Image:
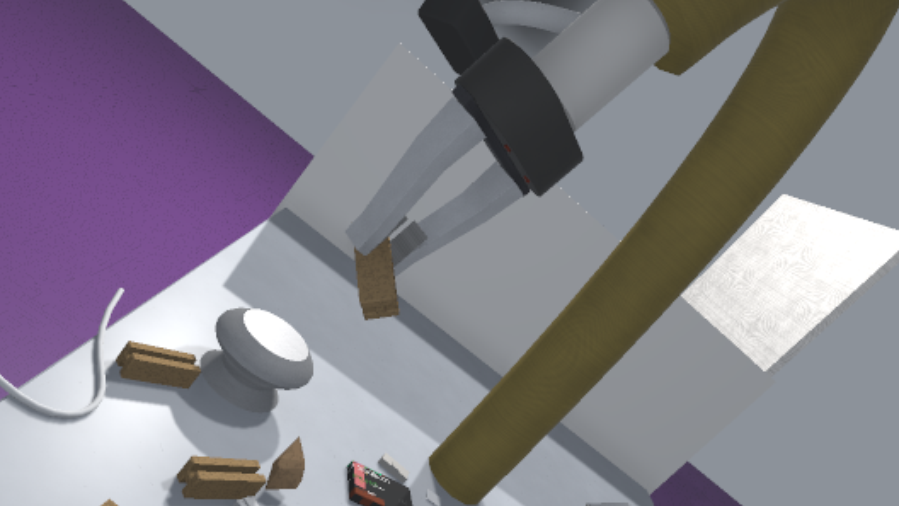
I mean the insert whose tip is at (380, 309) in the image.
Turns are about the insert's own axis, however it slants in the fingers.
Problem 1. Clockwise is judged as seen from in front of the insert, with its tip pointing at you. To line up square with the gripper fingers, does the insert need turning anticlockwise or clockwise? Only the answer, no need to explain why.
Anticlockwise
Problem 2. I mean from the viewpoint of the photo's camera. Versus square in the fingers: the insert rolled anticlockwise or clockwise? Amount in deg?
Clockwise, 23°
